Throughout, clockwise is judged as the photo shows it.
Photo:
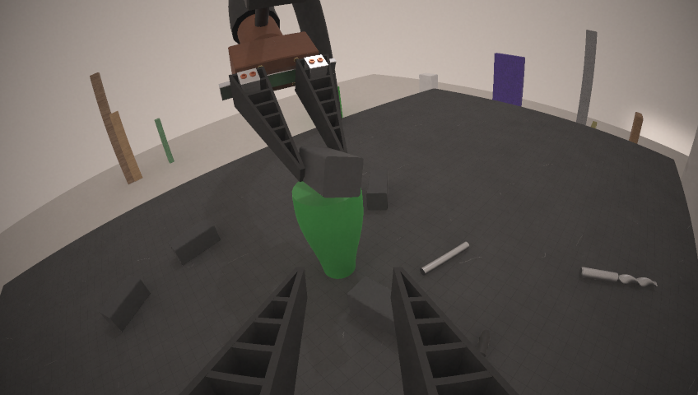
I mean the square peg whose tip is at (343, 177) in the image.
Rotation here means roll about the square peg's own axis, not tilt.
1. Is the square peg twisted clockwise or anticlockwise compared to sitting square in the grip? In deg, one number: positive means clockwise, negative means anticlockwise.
+18
